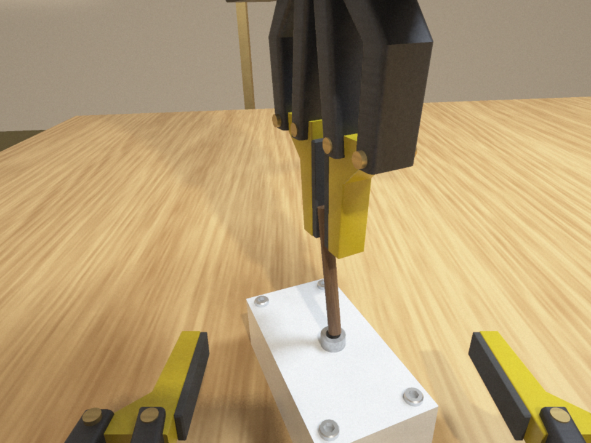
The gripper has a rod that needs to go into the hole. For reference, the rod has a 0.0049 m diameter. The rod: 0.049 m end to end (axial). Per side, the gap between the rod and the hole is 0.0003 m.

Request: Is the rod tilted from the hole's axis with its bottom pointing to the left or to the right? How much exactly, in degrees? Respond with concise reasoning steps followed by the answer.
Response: Bottom at (334, 331)
30 mm back along its center line: (328, 257)
If it were straight, that would be at (335, 263)
The difference has a component of 7.2 px to the left
At about 2.93 px/mm, that's 7.2 / 2.93 = 2.5 mm
Its top leans asin(2.5 / 30) = 5° that way, so its bottom points to the right
Answer: 5° right
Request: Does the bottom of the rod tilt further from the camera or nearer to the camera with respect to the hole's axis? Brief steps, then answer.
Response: If it were straight, the rod would be seen about 48° from end-on
It's seen about 56° from end-on
Its top leans 56 - 48 = 8° further from the camera, so its bottom points nearer to the camera
Answer: Nearer
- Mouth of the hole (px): (333, 333)
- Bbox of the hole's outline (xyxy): [325, 328, 340, 339]
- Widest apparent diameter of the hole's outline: 15 px
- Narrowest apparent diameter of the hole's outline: 10 px
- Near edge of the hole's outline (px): (333, 339)
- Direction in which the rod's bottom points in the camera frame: [0.10, 0.95, 0.31]
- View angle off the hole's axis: 48°
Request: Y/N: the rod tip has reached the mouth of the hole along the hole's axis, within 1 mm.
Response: Yes
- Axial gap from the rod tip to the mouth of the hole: 0.6 mm
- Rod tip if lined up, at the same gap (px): (333, 332)
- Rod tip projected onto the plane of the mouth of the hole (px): (334, 333)
